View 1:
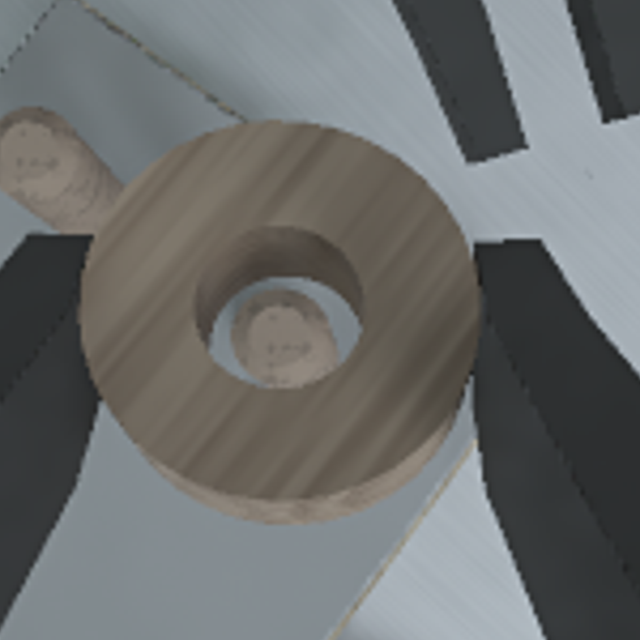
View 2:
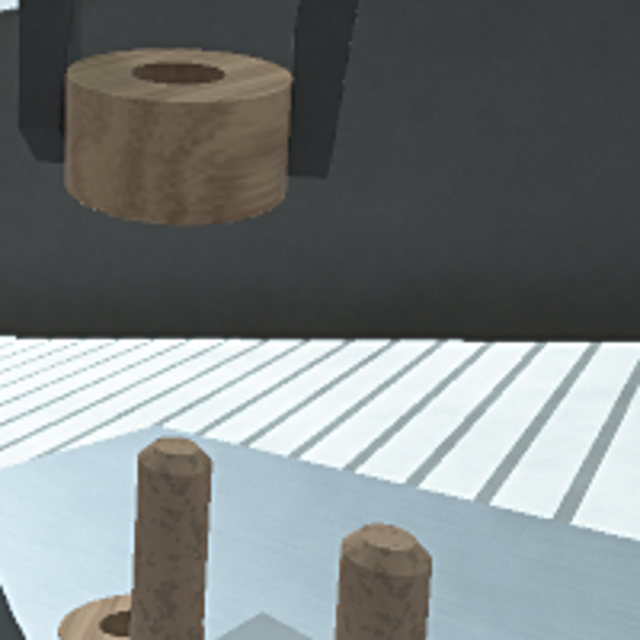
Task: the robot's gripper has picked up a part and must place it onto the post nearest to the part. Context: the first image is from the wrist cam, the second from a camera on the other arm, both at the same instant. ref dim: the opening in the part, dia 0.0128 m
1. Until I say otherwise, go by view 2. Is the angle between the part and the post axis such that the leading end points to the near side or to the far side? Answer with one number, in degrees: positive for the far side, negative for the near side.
9
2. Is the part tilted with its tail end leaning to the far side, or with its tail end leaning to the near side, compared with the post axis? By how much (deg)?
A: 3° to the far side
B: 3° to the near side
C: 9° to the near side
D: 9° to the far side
C
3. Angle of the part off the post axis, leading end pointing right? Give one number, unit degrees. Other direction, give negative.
1
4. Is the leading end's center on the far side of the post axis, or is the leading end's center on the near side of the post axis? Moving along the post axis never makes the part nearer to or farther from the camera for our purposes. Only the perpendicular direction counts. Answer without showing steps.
Far side
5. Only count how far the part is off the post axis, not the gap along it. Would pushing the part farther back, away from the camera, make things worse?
Yes
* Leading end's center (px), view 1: x=287, y=349
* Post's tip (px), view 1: x=280, y=335
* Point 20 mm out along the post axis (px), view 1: x=270, y=323
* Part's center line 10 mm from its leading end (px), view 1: x=282, y=323
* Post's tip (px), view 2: x=175, y=445
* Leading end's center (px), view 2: x=174, y=186
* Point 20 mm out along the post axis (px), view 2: x=182, y=306
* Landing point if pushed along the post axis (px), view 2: x=162, y=434
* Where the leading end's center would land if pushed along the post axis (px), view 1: x=302, y=367
